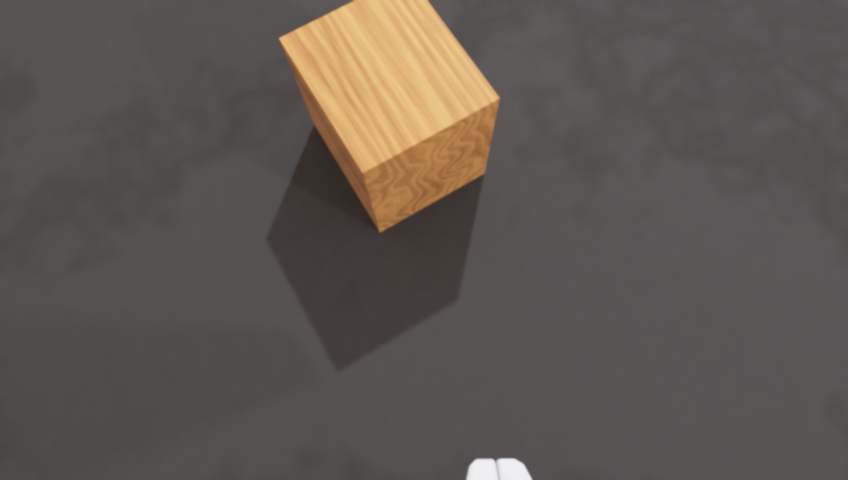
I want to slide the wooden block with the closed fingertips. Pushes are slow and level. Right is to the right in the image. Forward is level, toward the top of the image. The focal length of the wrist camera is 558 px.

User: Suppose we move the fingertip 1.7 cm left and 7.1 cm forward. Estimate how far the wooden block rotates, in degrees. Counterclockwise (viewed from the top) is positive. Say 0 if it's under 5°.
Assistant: 0

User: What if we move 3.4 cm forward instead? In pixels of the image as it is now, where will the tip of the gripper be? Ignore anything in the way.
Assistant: [487, 276]

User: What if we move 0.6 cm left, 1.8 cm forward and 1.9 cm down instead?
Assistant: [451, 373]
